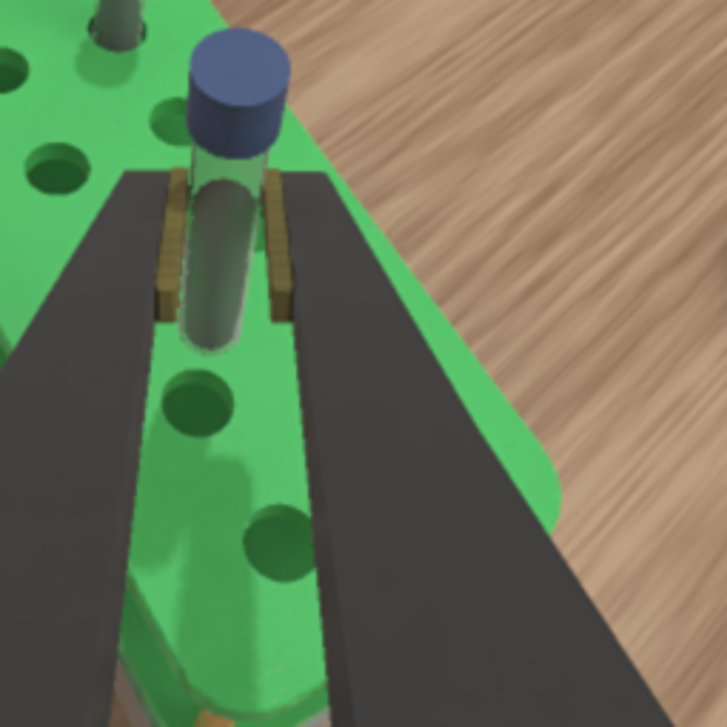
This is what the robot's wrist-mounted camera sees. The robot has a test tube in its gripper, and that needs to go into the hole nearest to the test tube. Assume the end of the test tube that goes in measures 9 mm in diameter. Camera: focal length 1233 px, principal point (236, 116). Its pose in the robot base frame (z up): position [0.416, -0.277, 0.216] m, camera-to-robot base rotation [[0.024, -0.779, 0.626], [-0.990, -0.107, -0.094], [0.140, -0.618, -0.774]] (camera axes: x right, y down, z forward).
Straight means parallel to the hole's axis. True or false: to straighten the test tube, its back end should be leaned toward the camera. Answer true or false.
false
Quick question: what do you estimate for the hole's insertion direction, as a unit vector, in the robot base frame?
[0.00, 0.00, -1.00]
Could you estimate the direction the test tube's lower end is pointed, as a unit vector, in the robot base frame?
[0.02, -0.07, -1.00]
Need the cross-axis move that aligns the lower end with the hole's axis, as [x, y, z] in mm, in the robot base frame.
[-4.5, -0.2, 0.0]
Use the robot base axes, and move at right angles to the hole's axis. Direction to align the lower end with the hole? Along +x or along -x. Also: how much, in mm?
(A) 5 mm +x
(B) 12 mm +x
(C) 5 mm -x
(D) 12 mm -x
C
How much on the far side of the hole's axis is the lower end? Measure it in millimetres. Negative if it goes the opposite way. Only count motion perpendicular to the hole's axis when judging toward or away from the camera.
+4
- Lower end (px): (209, 331)
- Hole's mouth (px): (197, 402)
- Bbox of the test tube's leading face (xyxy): [181, 306, 237, 356]
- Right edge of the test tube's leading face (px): (236, 337)
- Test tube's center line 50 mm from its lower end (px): (234, 119)
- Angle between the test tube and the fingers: 55 deg
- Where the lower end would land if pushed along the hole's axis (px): (198, 375)
